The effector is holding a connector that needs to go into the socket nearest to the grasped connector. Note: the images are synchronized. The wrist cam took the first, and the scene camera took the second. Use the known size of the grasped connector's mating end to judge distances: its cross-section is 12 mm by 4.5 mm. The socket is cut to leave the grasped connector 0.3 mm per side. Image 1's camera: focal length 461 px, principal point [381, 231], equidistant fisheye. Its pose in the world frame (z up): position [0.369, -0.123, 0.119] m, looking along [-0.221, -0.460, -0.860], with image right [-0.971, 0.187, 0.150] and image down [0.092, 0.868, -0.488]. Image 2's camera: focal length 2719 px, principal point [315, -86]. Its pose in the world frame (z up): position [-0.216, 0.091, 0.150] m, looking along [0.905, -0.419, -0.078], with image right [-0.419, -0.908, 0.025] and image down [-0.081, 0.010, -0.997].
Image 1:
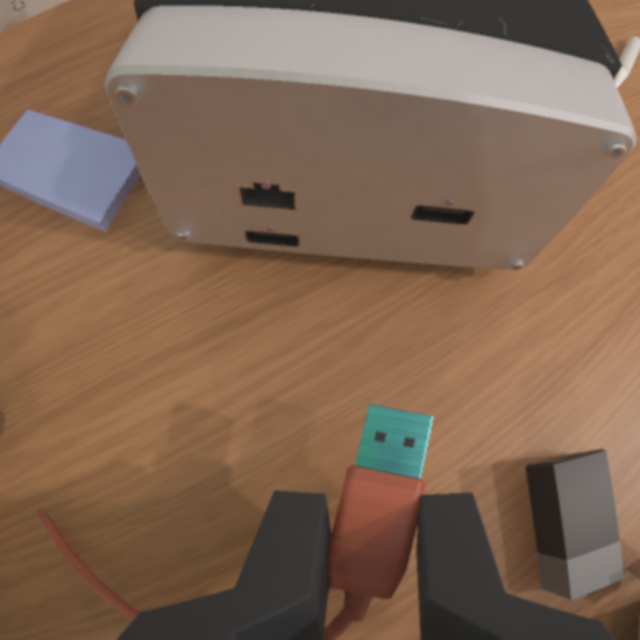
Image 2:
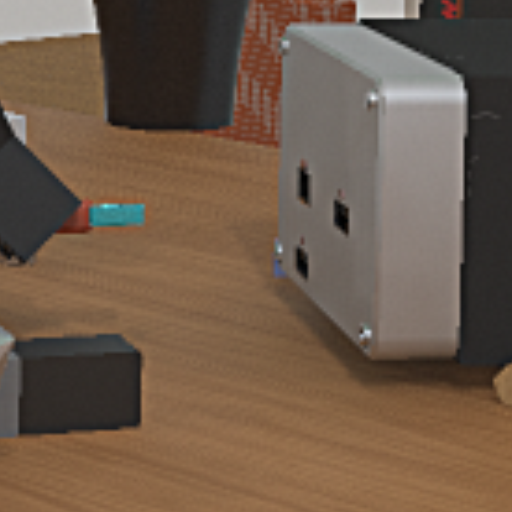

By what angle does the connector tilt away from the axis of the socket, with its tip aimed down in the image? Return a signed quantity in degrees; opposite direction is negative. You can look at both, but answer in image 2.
-1
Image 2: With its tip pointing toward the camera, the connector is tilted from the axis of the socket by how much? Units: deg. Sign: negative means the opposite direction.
+11
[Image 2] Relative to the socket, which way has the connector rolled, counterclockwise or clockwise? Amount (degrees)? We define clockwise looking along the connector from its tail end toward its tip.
Counterclockwise, 10°
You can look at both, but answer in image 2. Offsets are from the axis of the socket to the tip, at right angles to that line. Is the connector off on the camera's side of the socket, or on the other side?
the other side
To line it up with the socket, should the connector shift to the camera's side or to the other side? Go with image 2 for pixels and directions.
the camera's side
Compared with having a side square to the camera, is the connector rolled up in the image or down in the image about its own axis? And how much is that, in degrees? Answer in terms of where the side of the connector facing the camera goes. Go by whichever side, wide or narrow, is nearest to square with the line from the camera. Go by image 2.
Can't tell exactly from this view: probably between 22° up and 11° down. I'd look again from closer, or from another side.
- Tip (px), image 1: [400, 411]
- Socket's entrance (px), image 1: [442, 215]
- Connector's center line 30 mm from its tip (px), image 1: [366, 563]
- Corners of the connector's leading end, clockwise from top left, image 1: [368, 403], [433, 415], [431, 418], [369, 406]
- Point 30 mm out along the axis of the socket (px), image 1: [448, 344]
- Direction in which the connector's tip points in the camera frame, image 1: [0.21, -0.86, 0.46]
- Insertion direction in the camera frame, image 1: [0.02, -0.87, 0.50]
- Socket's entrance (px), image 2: [341, 217]
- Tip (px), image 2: [144, 214]
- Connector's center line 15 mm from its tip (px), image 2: [77, 216]
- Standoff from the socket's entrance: 43.6 mm
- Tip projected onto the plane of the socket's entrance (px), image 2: [331, 210]
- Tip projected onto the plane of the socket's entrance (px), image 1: [401, 212]
